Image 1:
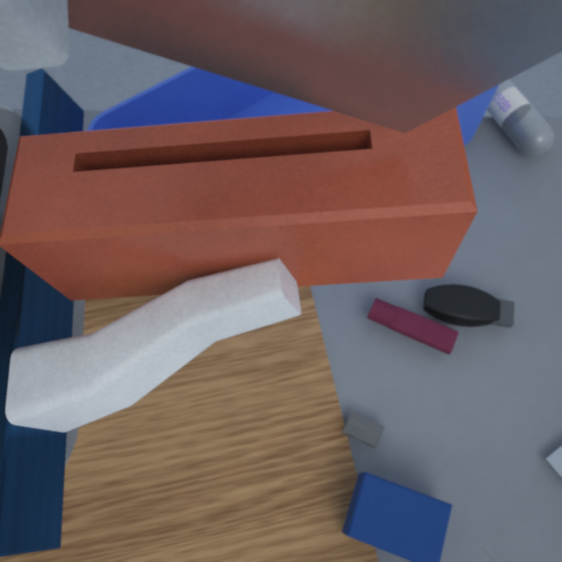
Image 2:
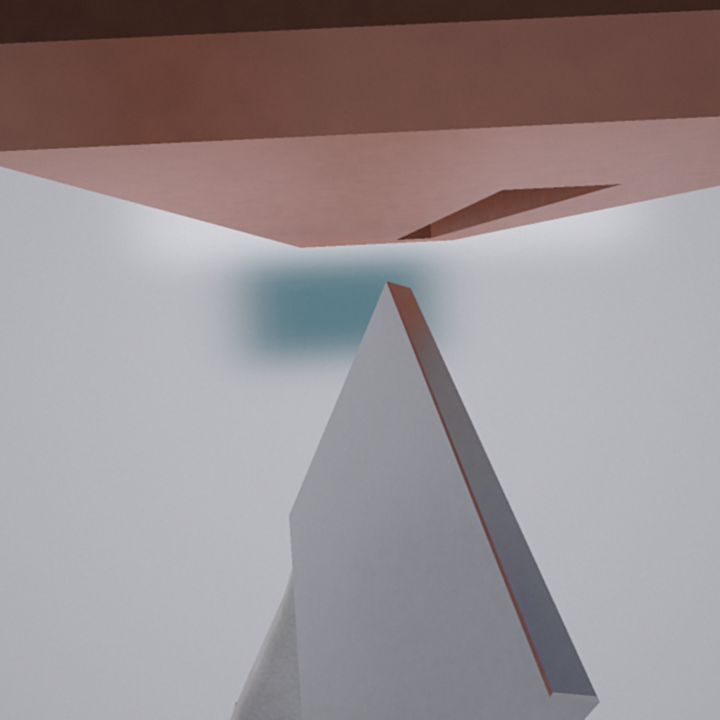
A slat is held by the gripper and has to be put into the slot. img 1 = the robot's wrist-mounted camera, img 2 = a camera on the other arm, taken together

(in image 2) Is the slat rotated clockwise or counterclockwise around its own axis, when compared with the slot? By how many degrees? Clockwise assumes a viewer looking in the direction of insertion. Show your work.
Across its leading end, its midline runs from [438, 409] to [471, 417]
Matched to the slot, that would run from [437, 407] to [472, 419]
So it's rolled about 11° clockwise
So: 11 degrees clockwise
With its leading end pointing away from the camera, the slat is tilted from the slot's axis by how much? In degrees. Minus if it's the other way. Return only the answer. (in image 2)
-18
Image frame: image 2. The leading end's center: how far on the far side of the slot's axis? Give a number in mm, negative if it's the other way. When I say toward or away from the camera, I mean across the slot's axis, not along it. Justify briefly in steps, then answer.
Image 2: leading end at [454, 413], slot at [447, 227]
Image 1: leading end at [252, 74], slot at [220, 151]
Let g be the gap along the axis, d the offset away from image 2's camera, and s the offset to the right in image 2
s ≈ 0.2 mm
In image 2 it looks 16.6 mm out along the axis: 1.0 g + 0.04 d = 16.6
In image 1 it looks 8.3 mm across the axis (right is positive): 0.99 d + 0.11 s = 8.3
Solving: g = 16.3 mm, d = 8.4 mm
So: 8.4
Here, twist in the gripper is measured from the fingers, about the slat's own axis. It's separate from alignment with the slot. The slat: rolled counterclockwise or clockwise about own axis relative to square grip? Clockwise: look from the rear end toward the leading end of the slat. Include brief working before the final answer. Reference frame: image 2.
Across its leading end, its midline runs from [438, 409] to [471, 417]
Square in the fingers, that would run from [437, 406] to [472, 420]
So it's rolled about 15° clockwise
So: clockwise
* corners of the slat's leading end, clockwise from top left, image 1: [69, 3], [408, 113], [404, 133], [64, 27]
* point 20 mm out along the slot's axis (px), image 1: [194, 68]
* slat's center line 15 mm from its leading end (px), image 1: [280, 30]
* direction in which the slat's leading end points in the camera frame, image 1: [-0.28, -0.01, 0.96]
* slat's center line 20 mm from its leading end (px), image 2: [376, 562]
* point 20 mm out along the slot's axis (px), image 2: [454, 482]
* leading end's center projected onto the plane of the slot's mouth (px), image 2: [449, 231]
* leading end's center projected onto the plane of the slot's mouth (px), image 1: [264, 141]
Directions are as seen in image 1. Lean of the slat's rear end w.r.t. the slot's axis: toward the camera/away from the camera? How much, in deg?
27 degrees toward
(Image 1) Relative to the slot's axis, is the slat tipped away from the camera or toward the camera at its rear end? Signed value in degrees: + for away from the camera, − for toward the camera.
-27
